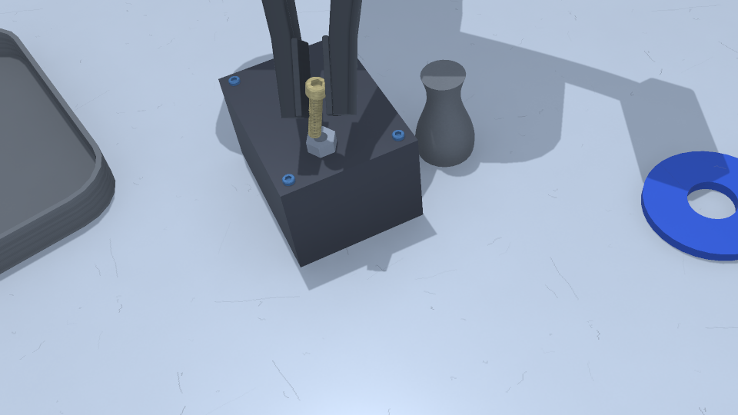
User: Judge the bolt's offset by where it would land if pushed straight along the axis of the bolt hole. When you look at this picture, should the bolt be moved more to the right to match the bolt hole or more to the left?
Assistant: right

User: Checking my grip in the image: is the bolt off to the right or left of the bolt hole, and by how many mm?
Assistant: Left, 1.9 mm

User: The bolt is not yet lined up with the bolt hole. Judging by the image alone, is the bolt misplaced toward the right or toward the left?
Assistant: Toward the left

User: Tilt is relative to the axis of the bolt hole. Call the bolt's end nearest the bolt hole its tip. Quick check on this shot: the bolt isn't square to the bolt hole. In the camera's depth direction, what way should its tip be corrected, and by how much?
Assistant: Toward the camera, 3.7°

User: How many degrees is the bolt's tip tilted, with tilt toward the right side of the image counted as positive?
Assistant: -9.8°
